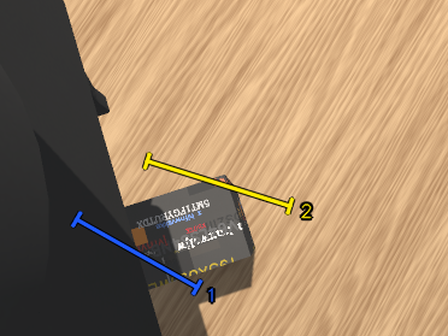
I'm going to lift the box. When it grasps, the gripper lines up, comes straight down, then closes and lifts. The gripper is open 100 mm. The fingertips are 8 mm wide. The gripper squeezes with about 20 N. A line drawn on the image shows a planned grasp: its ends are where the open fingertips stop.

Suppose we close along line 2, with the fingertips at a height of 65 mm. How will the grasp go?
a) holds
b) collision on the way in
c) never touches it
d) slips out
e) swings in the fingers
d
